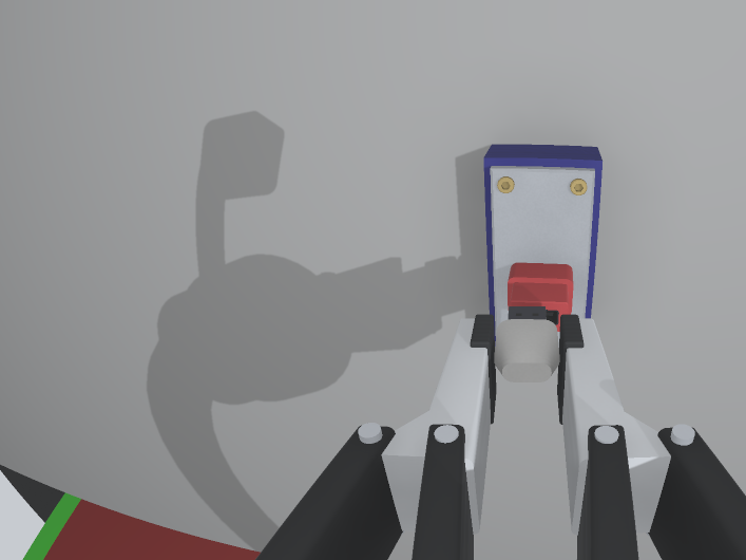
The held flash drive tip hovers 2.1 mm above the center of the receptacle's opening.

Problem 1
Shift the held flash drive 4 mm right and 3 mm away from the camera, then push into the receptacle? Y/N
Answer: No. Tilt the held flash drive's tail end 3° left and 2° away from the camera, pivoting on its tip. Then make that move, and push it straight in.
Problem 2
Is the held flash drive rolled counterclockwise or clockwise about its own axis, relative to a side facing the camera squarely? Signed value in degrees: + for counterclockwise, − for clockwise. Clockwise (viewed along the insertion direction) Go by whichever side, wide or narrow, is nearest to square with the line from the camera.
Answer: 0
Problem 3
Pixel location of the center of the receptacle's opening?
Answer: [538, 317]
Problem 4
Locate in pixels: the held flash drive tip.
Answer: [527, 311]
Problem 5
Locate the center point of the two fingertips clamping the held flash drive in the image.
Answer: [526, 354]
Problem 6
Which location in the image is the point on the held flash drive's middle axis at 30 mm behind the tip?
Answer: [526, 365]
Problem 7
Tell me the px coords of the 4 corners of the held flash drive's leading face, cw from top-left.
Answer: [508, 305], [545, 305], [545, 317], [509, 317]
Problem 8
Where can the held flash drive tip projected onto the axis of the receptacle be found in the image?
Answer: [538, 320]
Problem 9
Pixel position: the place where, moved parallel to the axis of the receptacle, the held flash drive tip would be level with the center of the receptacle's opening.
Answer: [527, 308]
